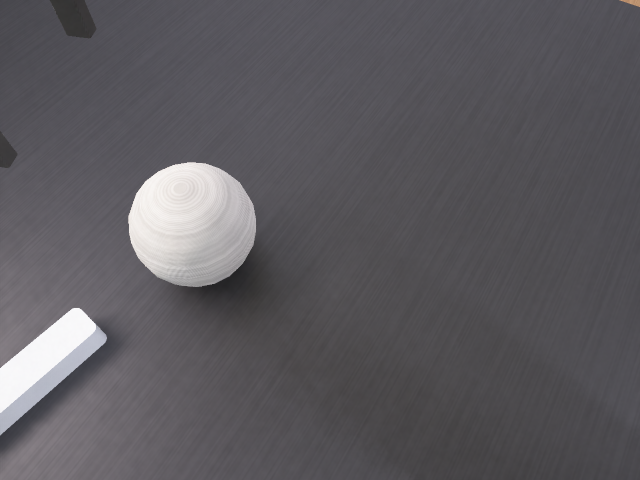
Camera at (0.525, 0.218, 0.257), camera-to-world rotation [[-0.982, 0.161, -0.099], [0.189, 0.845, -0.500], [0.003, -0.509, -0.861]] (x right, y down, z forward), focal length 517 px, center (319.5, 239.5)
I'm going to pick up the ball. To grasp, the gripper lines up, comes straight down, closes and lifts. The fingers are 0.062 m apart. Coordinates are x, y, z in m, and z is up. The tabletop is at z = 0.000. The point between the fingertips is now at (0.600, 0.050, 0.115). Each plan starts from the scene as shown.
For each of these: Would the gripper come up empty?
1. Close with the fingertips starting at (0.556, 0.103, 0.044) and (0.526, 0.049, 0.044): Yes.
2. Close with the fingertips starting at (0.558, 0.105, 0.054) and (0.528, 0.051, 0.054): Yes.
